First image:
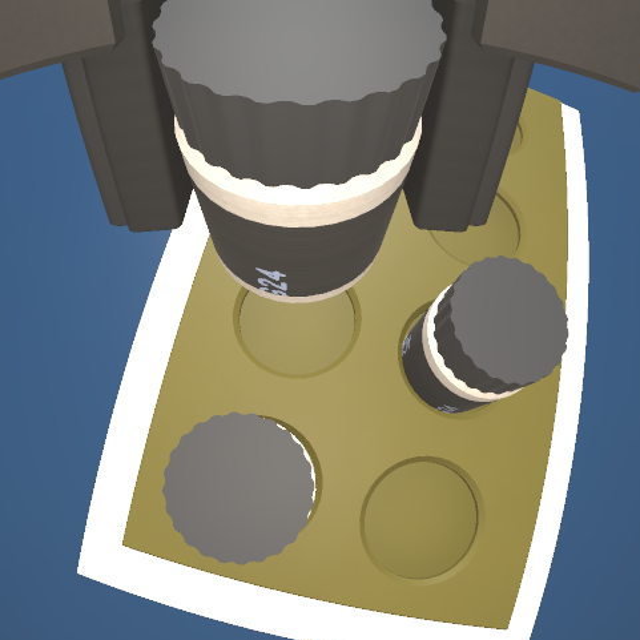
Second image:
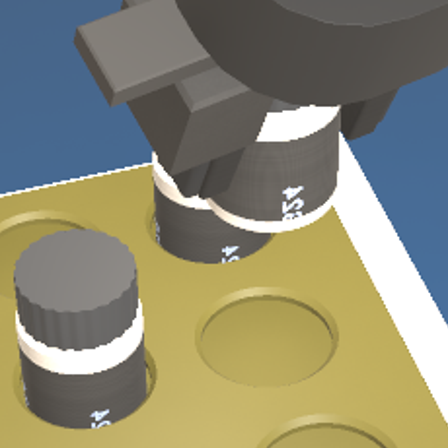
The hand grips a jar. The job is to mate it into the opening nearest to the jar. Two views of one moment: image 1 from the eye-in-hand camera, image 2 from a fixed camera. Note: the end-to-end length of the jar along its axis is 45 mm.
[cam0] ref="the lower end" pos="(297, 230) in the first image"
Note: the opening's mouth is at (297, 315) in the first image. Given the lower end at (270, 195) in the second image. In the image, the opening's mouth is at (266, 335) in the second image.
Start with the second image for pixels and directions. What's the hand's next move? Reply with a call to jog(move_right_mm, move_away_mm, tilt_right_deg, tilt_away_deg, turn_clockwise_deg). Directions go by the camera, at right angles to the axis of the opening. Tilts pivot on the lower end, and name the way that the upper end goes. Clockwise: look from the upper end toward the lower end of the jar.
jog(-0.5, 0.8, 0, 0, 0)
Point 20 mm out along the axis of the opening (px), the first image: (297, 286)
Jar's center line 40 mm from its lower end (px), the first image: (298, 49)
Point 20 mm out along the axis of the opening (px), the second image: (267, 273)
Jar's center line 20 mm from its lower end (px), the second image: (271, 122)
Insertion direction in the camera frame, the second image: [0.09, 0.66, 0.75]
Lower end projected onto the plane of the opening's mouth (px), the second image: (268, 337)
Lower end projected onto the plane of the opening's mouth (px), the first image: (297, 312)
